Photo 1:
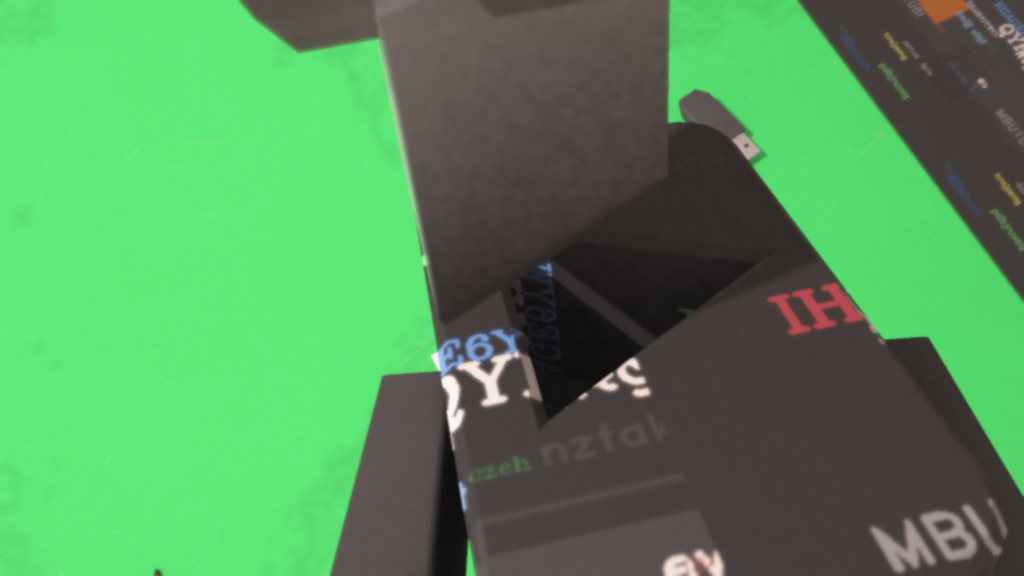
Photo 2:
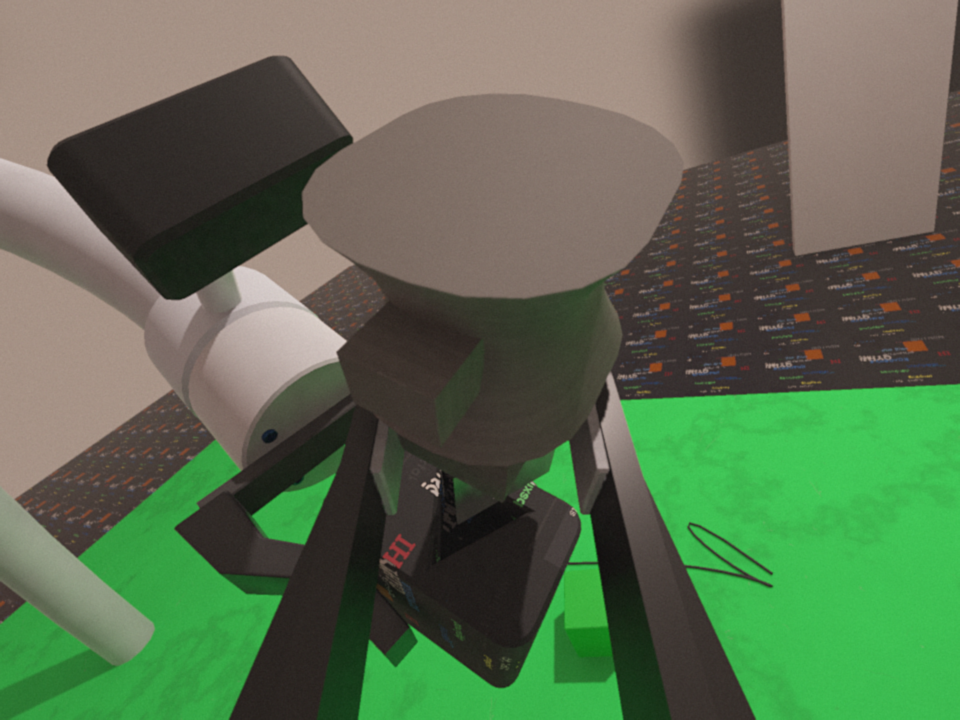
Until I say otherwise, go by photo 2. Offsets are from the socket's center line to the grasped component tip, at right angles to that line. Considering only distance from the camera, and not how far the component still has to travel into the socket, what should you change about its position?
Move it closer to the camera
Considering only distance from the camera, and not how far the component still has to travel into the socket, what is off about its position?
It is too far from the camera
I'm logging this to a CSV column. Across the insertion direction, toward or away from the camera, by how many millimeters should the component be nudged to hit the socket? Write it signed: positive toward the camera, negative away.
5.5
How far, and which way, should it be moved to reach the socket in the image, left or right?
5.7 mm left
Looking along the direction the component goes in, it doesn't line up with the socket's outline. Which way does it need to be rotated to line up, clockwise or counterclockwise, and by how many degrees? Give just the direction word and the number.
clockwise 1.9
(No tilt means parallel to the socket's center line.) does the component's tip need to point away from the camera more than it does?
no
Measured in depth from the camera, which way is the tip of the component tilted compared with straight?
Away from the camera
